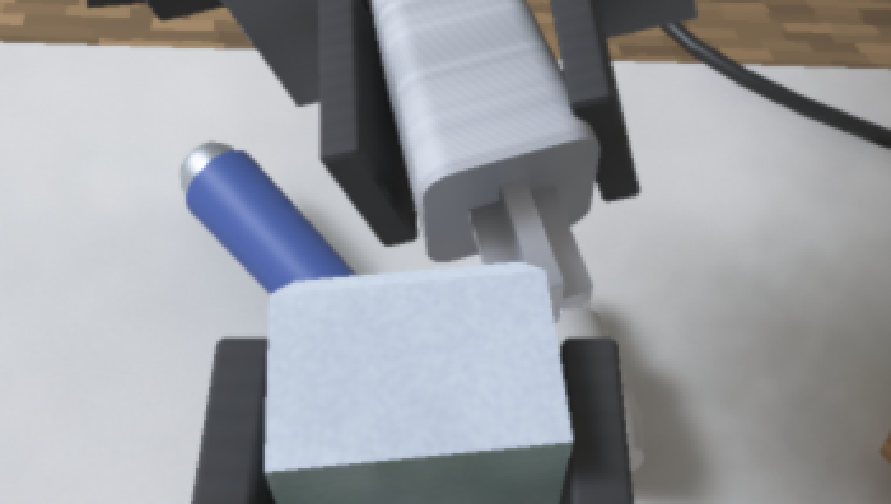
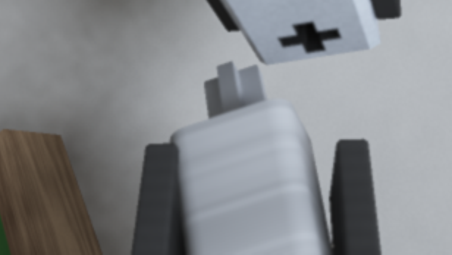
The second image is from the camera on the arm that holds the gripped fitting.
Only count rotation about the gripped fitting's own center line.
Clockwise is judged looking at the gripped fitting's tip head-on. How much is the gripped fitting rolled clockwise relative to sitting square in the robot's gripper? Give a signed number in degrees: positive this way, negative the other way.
14

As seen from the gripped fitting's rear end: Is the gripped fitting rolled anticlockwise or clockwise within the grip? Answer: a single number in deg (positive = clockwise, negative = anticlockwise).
-14
